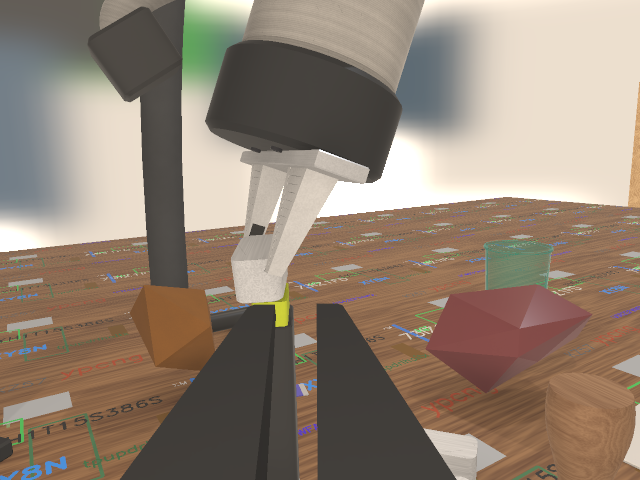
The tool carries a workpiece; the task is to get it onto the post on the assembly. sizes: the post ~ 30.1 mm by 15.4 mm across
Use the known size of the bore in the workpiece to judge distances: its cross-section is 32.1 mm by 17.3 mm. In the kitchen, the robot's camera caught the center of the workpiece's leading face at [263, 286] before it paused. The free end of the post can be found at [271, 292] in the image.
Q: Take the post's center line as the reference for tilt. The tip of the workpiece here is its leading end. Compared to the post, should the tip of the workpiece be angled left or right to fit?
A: Left.
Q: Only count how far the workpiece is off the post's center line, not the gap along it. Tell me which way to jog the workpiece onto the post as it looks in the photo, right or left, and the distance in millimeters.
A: Right, 3.2 millimeters
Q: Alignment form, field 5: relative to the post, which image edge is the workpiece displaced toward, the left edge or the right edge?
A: Left edge
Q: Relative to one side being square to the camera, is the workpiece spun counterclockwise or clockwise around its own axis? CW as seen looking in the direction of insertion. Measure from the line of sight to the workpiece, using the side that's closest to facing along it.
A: Clockwise
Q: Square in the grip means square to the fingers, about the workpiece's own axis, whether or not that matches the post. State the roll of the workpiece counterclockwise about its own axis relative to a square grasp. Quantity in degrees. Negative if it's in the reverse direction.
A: -23
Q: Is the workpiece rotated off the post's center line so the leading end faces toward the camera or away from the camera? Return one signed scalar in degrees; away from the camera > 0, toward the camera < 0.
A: 7
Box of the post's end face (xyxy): [250, 282, 288, 302]
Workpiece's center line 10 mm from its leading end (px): [261, 266]
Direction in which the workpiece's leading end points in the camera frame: [0.08, 0.95, 0.31]
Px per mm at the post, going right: 2.2
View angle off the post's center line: 74°
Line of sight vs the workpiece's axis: 67°
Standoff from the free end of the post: 2.7 mm
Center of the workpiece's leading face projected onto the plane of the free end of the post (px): [264, 292]
